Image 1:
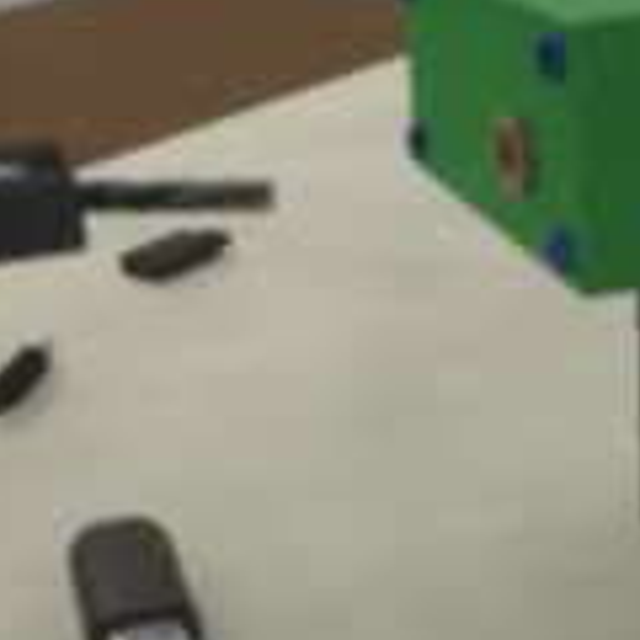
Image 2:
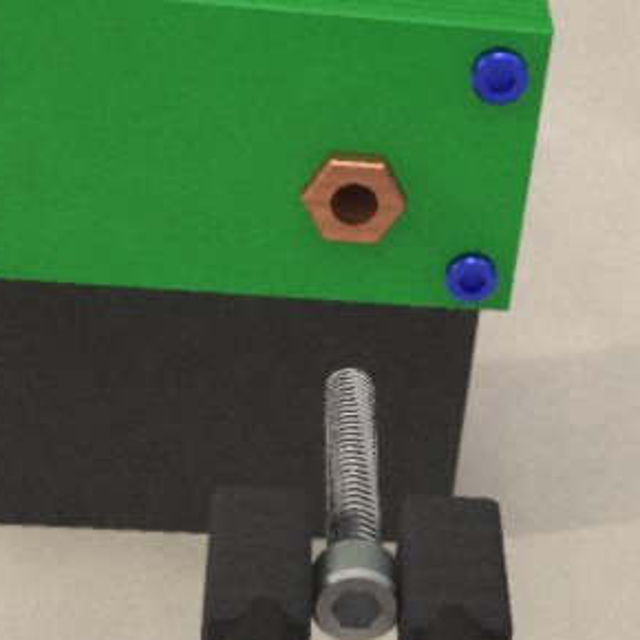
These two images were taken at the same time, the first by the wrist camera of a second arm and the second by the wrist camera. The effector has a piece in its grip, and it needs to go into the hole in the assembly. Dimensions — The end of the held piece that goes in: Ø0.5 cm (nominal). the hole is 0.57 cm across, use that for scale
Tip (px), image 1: [272, 196]
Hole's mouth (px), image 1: [507, 156]
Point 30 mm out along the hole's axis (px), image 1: [302, 186]
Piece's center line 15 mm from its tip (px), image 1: [162, 196]
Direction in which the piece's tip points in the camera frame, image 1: [0.94, -0.04, 0.33]
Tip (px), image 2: [349, 387]
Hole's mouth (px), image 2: [354, 204]
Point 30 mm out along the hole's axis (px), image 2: [356, 356]
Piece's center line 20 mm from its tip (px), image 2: [352, 492]
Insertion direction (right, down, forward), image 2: [-0.07, -0.67, 0.74]
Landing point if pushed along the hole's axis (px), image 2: [347, 211]
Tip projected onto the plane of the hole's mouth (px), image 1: [506, 161]
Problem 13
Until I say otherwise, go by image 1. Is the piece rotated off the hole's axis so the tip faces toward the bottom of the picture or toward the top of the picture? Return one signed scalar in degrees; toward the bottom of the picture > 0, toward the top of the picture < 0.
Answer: +8
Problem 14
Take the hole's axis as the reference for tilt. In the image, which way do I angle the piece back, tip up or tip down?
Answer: Tip up
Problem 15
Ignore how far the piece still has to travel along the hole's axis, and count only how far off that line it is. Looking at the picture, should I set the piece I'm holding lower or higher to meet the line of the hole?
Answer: higher
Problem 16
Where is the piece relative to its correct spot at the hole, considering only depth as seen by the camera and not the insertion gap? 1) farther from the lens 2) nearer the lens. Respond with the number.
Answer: 1
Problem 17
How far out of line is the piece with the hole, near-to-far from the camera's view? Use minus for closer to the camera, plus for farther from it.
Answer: +0.9 mm
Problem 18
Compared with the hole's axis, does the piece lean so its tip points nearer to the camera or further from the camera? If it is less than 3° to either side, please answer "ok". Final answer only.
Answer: ok
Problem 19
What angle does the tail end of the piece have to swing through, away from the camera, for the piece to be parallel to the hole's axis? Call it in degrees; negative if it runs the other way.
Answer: +2
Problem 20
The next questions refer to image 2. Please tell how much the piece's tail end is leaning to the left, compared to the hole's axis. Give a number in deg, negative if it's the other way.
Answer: -1
